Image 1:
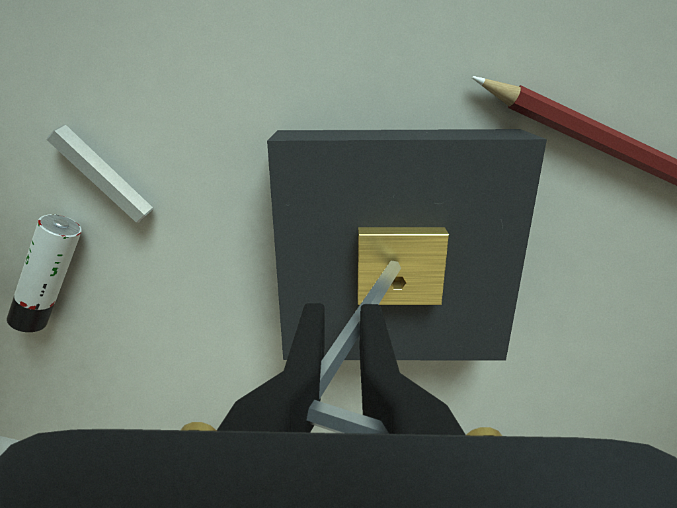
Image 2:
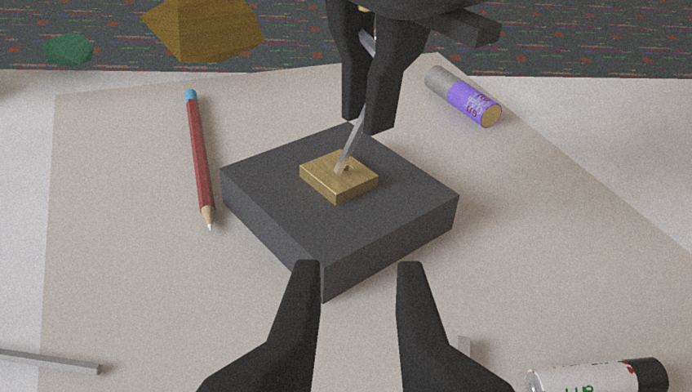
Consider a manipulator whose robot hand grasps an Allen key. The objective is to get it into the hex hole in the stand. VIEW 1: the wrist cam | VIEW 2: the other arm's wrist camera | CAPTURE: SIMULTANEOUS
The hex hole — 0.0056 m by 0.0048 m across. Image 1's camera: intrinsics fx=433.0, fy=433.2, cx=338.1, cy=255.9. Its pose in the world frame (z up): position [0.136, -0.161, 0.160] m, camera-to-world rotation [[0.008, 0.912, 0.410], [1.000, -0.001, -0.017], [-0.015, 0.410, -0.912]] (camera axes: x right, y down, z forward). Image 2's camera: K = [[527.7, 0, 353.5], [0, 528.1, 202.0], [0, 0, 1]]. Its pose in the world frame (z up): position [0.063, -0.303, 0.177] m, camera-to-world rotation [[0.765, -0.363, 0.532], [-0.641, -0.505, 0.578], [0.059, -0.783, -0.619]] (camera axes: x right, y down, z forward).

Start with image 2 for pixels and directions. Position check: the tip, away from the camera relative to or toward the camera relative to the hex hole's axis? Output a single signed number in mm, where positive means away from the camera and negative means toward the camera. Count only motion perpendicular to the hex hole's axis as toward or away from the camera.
-6.1
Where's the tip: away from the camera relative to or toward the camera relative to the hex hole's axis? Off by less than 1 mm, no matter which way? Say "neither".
toward
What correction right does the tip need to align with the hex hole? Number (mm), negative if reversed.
+4.3
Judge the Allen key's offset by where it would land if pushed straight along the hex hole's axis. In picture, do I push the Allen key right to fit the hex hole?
Yes
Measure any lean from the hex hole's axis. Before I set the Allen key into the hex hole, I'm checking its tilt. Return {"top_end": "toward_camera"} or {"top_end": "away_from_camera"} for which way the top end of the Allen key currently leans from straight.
{"top_end": "toward_camera"}
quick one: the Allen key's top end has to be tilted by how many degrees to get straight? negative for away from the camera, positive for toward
-16°
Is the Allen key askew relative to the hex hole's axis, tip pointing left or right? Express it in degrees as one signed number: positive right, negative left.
-15
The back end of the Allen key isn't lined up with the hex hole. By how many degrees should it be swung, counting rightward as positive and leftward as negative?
-15°
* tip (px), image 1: x=394, y=266
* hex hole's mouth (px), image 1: x=398, y=283
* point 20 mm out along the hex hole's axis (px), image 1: x=405, y=314
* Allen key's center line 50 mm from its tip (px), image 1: x=334, y=357
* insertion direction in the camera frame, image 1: [0.02, -0.41, 0.91]
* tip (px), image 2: x=338, y=171
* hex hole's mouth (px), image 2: x=347, y=167
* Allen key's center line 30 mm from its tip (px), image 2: x=358, y=130
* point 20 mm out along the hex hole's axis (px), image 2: x=349, y=132
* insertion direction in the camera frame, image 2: [-0.06, 0.78, 0.62]
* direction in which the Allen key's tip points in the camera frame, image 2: [-0.31, 0.55, 0.78]
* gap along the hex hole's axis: 2.1 mm
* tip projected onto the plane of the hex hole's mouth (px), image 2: x=337, y=174
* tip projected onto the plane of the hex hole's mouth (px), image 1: x=393, y=263
